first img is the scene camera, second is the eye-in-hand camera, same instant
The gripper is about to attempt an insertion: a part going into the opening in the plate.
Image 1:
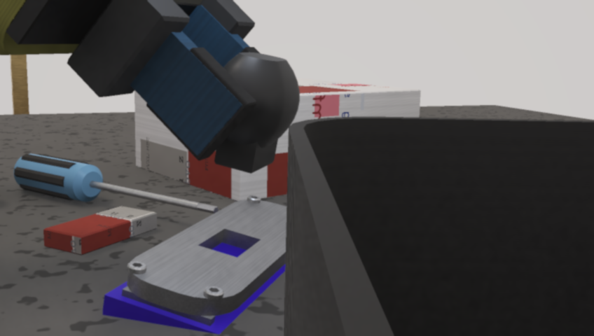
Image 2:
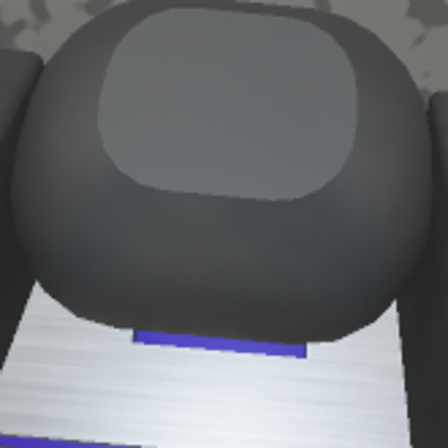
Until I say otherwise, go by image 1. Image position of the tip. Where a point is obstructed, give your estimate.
[244, 163]
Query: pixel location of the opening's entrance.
[230, 242]
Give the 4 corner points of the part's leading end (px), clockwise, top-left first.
[215, 163], [238, 154], [272, 163], [251, 173]
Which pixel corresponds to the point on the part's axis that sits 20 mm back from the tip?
[254, 108]
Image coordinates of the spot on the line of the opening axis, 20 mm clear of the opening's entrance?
[239, 190]
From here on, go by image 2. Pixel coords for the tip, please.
[225, 228]
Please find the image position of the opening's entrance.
[226, 284]
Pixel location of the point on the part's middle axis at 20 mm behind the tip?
[227, 171]
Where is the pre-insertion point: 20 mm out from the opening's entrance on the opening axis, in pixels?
[227, 250]
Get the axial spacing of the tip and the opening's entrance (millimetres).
30.0
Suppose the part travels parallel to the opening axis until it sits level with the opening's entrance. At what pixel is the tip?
[224, 284]
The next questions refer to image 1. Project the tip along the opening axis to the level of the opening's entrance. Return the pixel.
[230, 242]
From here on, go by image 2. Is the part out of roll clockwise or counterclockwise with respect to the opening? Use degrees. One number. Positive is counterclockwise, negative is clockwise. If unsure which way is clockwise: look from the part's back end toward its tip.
0
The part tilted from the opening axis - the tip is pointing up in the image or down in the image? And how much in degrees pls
0 degrees
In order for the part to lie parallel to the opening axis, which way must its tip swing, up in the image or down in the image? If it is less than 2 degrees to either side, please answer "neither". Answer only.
neither
